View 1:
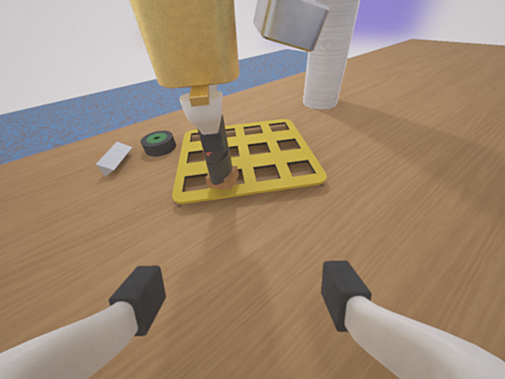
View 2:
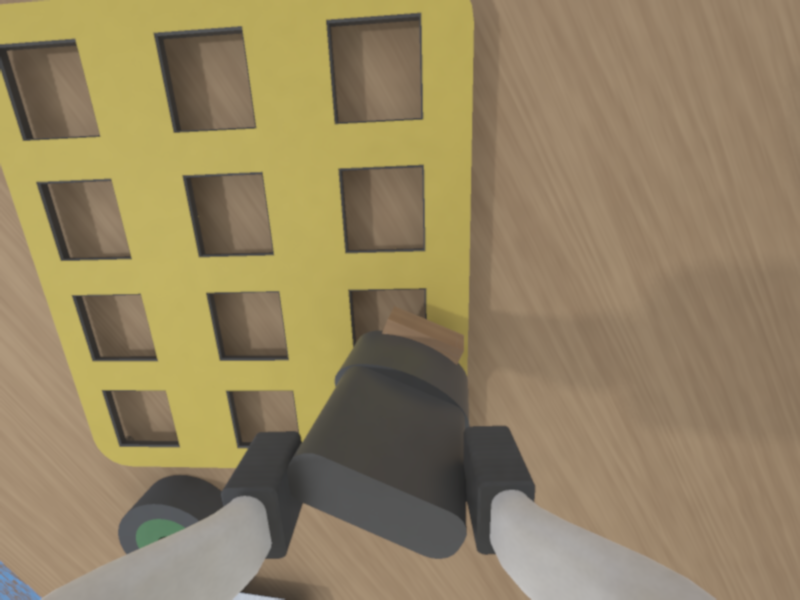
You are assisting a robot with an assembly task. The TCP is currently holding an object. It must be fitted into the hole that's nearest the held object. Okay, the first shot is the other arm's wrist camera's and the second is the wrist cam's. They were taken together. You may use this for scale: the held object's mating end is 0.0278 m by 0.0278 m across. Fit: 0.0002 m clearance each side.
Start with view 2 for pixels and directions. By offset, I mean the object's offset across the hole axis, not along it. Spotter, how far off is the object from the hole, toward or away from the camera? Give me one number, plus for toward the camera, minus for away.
-7.1 mm
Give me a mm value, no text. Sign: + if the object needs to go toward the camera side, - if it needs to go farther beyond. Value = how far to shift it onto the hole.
7.1
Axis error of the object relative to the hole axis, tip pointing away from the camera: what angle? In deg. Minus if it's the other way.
-2
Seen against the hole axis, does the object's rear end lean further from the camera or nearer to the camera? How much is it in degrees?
further, 2°
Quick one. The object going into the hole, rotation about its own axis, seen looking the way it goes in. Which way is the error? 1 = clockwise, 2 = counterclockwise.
1
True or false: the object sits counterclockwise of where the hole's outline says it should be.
False.
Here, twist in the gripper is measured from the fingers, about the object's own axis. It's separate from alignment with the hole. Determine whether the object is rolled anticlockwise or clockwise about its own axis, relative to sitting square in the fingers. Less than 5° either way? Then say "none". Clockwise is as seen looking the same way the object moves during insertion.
clockwise
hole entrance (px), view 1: (231, 177)
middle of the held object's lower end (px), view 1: (224, 182)
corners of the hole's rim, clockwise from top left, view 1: (219, 171), (241, 168), (244, 183), (220, 186)
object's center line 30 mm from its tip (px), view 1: (219, 159)
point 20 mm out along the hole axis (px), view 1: (229, 163)
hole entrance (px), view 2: (388, 325)
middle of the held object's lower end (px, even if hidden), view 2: (415, 349)
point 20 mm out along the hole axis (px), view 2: (383, 347)
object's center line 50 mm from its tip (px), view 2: (393, 434)
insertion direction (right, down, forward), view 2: [0.06, -0.29, 0.95]
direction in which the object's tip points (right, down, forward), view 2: [0.16, -0.31, 0.94]
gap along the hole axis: 2.6 mm
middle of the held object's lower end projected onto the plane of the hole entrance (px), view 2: (415, 346)
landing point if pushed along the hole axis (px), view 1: (224, 183)
